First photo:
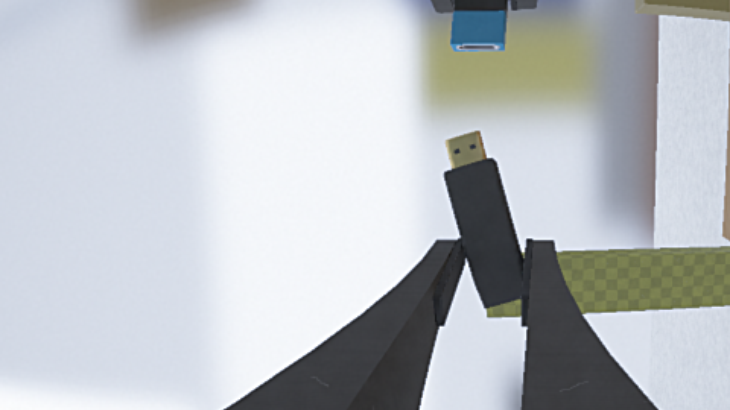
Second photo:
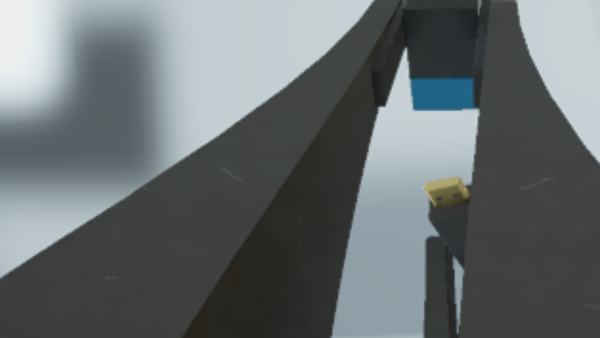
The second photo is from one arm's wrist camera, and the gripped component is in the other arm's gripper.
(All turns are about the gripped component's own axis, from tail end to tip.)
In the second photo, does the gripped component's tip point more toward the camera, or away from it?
Toward
